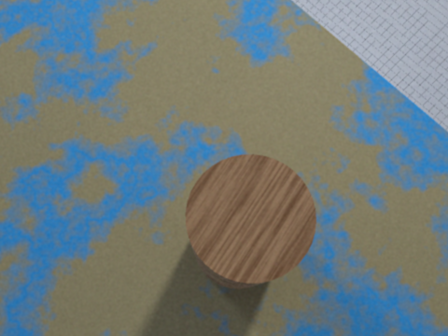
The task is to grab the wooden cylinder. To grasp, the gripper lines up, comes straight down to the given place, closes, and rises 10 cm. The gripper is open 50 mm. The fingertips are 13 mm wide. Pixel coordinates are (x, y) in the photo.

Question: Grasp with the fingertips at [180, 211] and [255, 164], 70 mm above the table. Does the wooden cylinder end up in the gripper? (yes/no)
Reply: no
